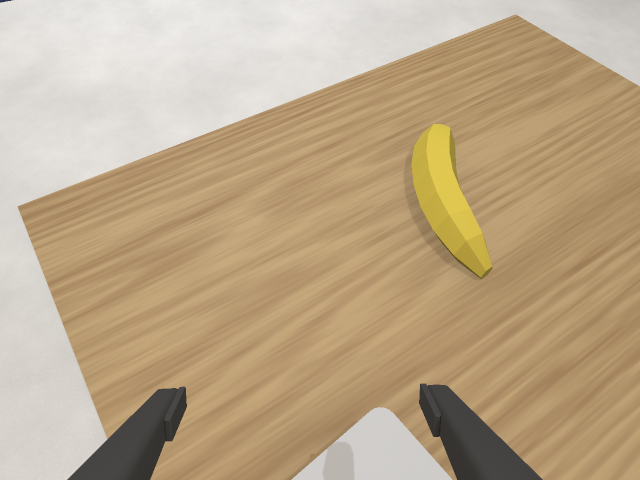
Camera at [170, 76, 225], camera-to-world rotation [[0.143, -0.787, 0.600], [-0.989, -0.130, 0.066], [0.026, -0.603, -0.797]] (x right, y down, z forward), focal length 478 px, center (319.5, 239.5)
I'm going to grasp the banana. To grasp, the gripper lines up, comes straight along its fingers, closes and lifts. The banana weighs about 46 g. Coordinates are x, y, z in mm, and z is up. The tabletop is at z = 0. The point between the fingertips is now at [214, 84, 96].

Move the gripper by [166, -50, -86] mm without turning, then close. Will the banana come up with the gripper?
Yes.

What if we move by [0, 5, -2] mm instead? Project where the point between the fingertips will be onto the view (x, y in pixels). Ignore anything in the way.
[287, 394]

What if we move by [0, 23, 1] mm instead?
[222, 381]

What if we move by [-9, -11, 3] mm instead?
[342, 434]
